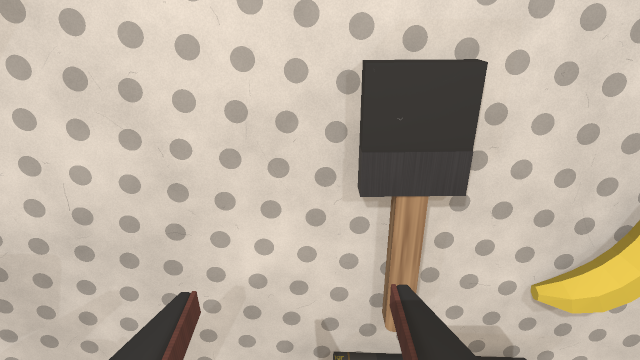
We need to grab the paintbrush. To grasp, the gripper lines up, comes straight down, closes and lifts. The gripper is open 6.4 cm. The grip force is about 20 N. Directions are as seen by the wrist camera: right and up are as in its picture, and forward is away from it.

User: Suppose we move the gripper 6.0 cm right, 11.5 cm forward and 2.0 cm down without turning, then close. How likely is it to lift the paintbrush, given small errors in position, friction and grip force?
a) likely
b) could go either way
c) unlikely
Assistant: a

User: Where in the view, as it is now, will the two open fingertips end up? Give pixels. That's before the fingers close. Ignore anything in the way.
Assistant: (350, 273) and (449, 269)

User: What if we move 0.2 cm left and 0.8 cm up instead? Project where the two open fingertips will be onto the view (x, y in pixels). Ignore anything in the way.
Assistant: (191, 277) and (382, 270)

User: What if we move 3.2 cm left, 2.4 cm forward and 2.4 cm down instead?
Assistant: (139, 342) and (299, 337)
